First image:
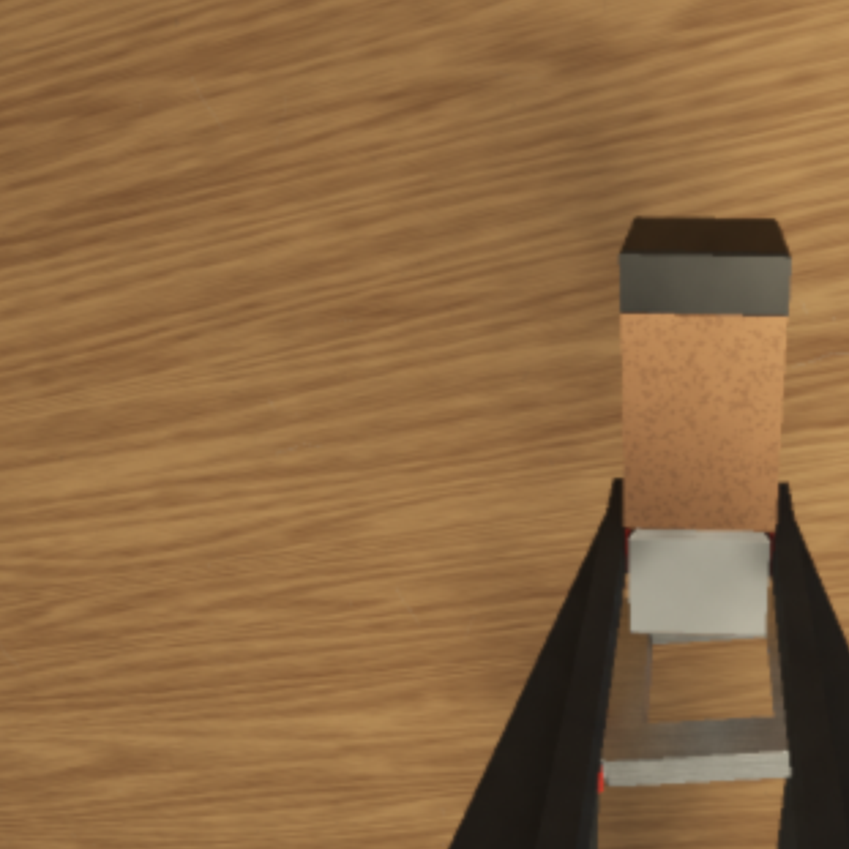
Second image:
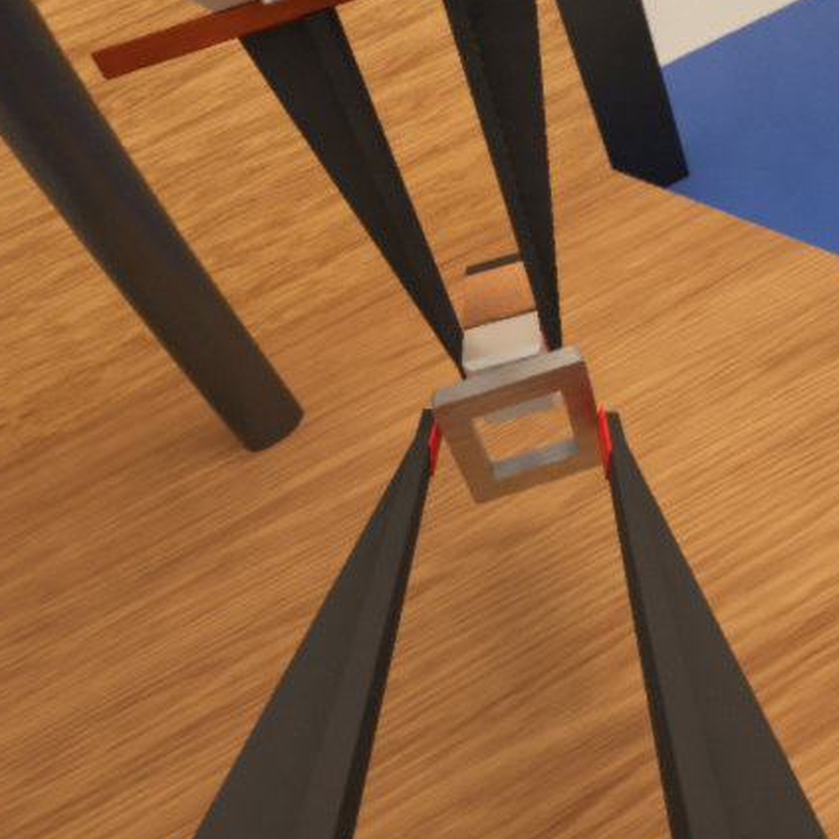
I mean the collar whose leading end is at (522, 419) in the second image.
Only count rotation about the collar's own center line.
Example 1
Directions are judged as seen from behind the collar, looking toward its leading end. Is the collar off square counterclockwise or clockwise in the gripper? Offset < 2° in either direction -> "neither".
counterclockwise

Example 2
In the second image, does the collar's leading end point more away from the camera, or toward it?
away

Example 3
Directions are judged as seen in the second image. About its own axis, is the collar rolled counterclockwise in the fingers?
yes

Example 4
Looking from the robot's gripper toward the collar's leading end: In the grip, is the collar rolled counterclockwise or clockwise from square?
counterclockwise

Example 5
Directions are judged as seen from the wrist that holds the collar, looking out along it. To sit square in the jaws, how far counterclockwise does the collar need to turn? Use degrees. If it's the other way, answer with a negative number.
-15
